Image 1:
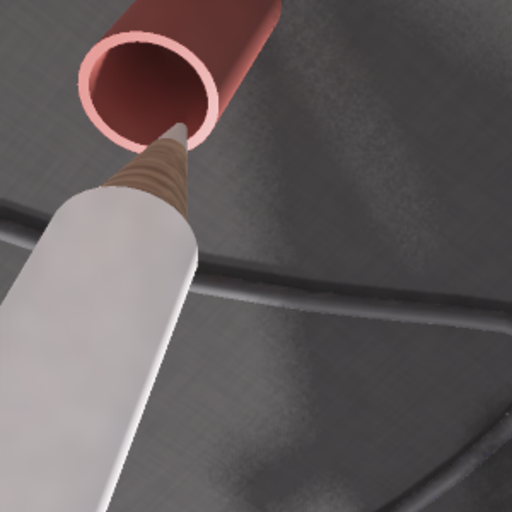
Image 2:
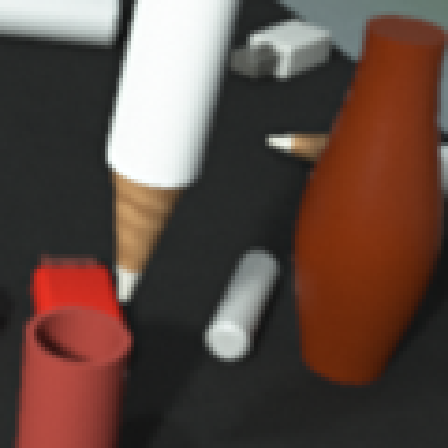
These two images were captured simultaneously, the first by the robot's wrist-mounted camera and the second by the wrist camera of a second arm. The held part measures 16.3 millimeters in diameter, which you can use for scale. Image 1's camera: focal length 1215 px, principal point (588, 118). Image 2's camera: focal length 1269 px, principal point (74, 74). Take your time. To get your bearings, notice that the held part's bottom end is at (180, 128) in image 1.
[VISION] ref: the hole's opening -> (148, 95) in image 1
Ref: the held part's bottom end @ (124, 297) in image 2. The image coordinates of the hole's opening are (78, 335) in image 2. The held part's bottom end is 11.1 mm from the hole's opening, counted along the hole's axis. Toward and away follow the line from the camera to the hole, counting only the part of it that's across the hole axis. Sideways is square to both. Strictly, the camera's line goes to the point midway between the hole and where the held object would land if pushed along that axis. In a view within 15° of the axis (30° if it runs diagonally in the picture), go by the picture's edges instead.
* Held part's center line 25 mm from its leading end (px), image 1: (131, 231)

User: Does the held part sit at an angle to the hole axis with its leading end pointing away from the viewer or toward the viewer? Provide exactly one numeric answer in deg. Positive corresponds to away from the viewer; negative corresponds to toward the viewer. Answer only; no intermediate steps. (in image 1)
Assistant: +3.4

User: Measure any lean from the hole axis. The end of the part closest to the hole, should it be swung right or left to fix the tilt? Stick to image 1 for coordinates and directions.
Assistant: It should be swung right.

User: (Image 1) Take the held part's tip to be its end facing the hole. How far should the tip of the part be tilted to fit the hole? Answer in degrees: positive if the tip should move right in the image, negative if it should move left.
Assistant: +3.9°
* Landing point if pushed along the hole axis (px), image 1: (205, 90)

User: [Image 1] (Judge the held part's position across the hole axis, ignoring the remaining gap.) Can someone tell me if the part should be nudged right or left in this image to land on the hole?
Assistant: It should be nudged left.

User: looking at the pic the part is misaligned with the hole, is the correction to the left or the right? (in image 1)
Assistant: to the left
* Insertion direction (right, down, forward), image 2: [-0.08, 0.92, 0.38]
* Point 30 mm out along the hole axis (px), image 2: (92, 194)
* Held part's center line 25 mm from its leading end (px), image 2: (149, 179)
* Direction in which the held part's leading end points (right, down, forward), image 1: [-0.07, -0.46, 0.88]
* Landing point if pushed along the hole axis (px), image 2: (118, 348)

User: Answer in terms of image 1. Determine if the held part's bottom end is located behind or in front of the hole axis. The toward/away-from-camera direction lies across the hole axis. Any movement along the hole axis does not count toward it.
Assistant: In front

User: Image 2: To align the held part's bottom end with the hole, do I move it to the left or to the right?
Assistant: Left

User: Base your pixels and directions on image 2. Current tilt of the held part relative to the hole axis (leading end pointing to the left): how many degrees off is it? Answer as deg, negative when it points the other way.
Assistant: +4.7

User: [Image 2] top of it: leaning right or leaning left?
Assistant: right
